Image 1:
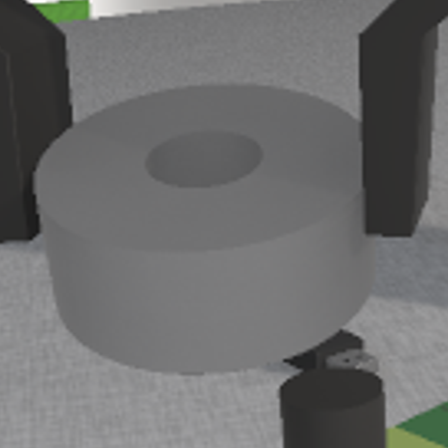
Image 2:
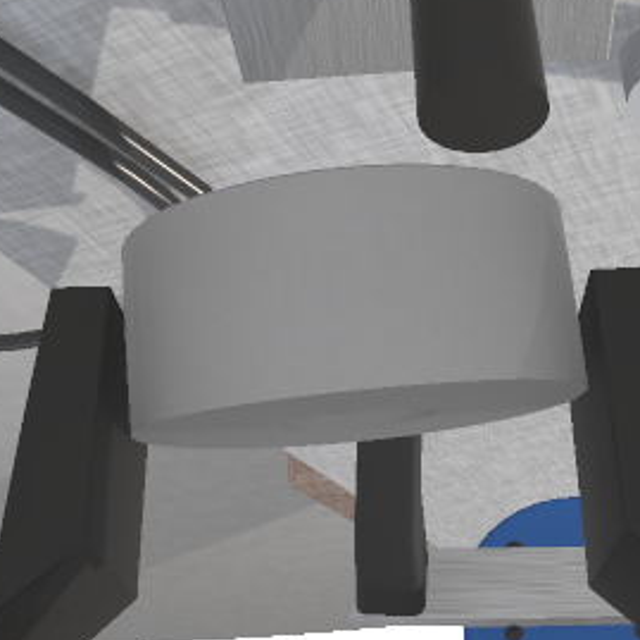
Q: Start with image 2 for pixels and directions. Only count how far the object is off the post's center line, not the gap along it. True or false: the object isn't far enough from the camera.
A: True
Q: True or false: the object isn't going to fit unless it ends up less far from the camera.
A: False
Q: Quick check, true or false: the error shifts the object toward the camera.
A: True
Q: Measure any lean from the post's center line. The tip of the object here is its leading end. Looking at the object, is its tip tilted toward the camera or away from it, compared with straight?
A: toward
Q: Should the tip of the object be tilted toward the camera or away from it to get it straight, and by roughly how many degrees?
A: Away from the camera, 15°
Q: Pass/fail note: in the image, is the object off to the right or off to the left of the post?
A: Off to the left
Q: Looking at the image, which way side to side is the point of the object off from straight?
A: Left
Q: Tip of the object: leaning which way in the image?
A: Left
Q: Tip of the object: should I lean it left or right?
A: Right.
